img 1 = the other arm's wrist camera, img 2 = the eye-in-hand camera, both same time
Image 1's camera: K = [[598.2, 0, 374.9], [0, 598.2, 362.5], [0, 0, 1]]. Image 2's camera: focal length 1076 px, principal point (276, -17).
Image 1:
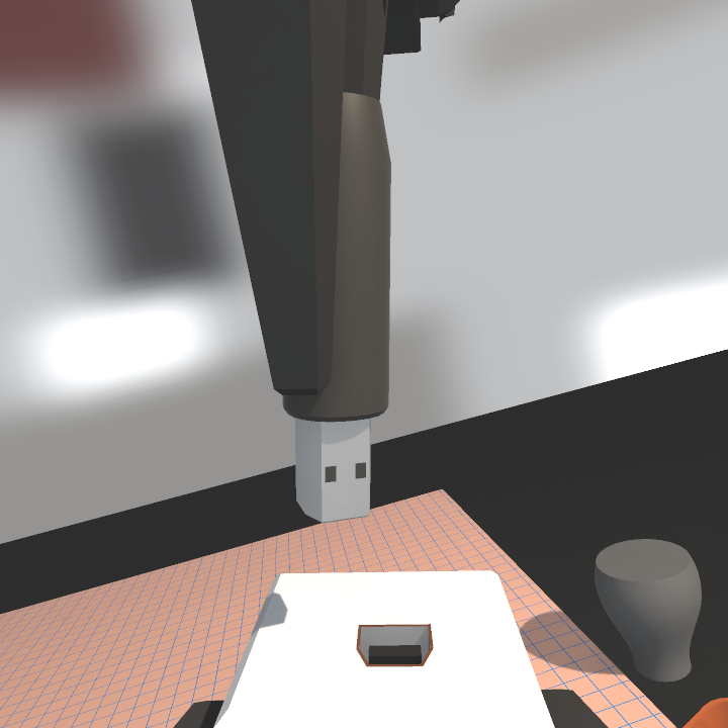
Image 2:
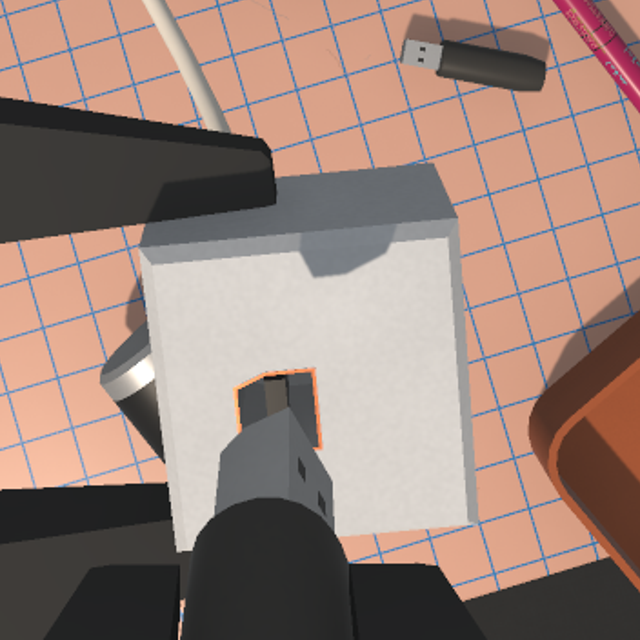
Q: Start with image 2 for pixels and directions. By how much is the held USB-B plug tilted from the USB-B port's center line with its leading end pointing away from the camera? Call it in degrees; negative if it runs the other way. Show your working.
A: If it were straight, the held USB-B plug would be seen about 34° from end-on
It's seen about 36° from end-on
Its tail end leans 36 - 34 = 2° farther from the camera, so its leading end points closer to the camera
Final answer: -2
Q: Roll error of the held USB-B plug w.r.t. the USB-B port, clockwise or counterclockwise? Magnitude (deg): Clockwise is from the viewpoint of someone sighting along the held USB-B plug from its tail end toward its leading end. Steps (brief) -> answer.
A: Across its leading end, its midline runs from (236, 476) to (310, 442)
Matched to the USB-B port, that would run from (231, 462) to (315, 456)
So it's rolled about 22° counterclockwise
Final answer: 22° counterclockwise
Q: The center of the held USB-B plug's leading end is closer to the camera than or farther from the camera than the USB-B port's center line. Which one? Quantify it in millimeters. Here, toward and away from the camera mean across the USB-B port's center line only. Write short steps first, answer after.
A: Image 2: leading end at (273, 459), USB-B port at (277, 412)
Image 1: leading end at (336, 508), USB-B port at (394, 644)
Let g be the gap along the axis, d the offset away from image 2's camera, and s the offset to the right in image 2
s ≈ -0.5 mm
In image 2 it looks 3.7 mm out along the axis: 0.53 g + 0.85 d = 3.7
In image 1 it looks 14.7 mm out along the axis: 0.84 g - 0.05 d + 0.53 s = 14.7
Solving: g = 17.4 mm, d = -6.5 mm
Final answer: 6.5 mm closer
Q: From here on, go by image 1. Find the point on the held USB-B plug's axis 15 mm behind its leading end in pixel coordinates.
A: (335, 384)
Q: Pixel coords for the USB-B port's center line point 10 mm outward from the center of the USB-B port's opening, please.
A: (392, 566)
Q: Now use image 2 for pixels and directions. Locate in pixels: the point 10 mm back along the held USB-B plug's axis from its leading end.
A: (270, 543)
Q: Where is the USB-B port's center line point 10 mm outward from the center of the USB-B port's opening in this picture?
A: (278, 473)
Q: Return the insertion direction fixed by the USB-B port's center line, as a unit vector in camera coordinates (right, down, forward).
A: [-0.01, -0.18, 0.98]
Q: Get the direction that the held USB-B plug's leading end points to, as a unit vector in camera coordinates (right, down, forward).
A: [0.02, -0.22, 0.98]
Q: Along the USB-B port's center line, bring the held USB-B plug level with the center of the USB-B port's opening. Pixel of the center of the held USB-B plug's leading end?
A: (272, 355)
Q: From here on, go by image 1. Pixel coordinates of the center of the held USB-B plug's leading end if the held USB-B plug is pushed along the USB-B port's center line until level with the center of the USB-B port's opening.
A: (341, 644)
